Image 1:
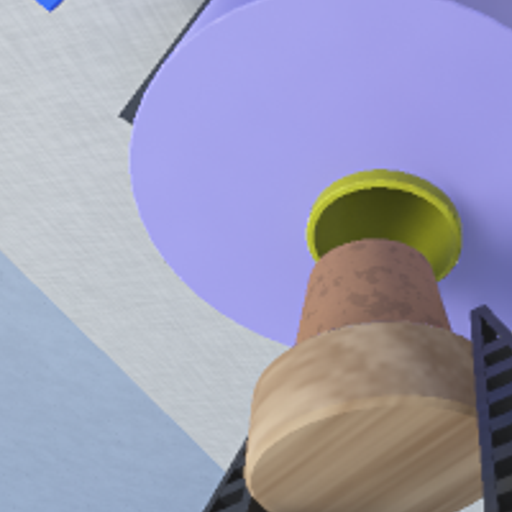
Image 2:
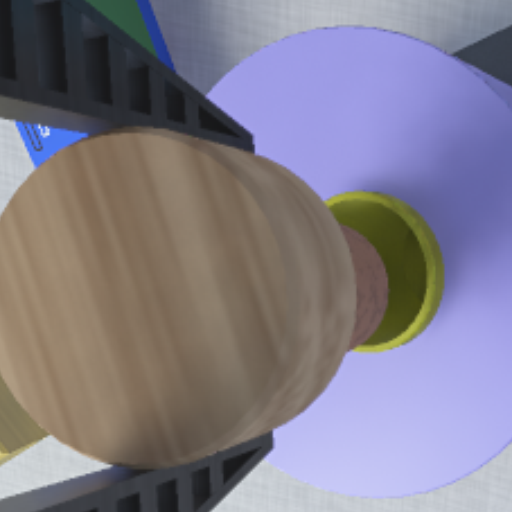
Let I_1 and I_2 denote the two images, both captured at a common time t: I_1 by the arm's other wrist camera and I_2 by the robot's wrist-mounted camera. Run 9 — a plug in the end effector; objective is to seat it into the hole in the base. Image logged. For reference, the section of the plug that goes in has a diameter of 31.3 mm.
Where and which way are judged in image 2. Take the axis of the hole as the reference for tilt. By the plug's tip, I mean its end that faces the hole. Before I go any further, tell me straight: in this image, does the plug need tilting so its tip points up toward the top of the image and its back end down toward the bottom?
Yes

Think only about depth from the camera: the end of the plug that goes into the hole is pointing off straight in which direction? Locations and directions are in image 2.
Away from the camera

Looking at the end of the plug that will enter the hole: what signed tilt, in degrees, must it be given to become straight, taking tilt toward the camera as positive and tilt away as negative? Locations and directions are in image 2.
8°

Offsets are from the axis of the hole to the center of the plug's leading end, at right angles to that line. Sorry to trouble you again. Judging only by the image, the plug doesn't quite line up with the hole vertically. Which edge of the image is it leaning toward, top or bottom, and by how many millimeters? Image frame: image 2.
Bottom, 2.1 mm

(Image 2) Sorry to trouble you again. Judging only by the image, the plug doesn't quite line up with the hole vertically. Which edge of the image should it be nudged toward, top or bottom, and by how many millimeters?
Top, 2.1 mm
